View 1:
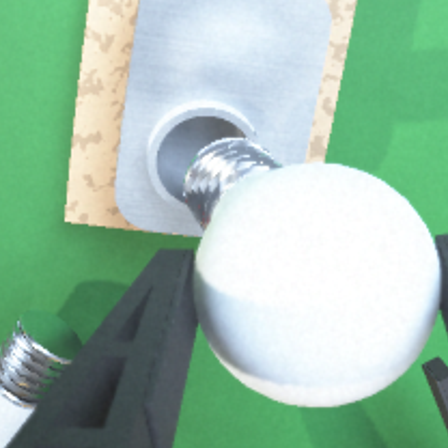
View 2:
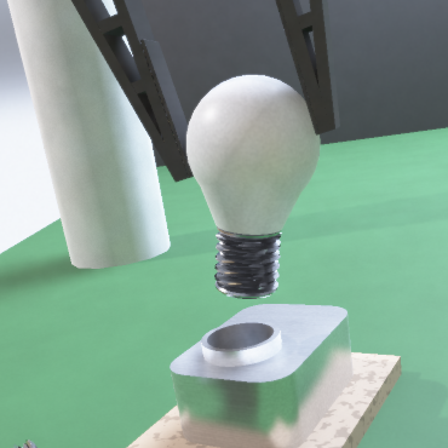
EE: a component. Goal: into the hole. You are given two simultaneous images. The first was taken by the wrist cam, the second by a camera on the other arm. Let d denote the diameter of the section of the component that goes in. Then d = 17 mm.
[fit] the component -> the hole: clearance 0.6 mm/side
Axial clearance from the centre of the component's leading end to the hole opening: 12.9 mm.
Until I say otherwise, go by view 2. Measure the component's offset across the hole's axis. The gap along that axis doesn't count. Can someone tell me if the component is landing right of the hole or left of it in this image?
It's landing right of it.
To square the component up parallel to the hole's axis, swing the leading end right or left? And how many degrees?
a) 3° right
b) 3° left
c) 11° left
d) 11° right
d
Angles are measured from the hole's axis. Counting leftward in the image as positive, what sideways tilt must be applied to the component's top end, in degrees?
11°
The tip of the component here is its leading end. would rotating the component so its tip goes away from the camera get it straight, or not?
no
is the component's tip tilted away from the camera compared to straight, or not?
yes
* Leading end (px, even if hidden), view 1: (229, 182)
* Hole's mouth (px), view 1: (205, 162)
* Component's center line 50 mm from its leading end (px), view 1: (363, 337)
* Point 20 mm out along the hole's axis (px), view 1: (215, 207)
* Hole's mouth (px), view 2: (240, 335)
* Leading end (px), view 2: (246, 288)
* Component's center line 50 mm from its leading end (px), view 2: (256, 87)
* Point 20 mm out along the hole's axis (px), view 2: (229, 263)
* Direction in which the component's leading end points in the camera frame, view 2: [-0.06, 0.93, 0.37]
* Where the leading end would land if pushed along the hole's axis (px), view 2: (252, 333)
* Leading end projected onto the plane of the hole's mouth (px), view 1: (221, 155)
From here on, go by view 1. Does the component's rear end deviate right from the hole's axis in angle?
Yes
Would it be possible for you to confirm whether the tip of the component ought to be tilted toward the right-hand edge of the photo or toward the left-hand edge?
It ought to be tilted toward the right-hand edge.
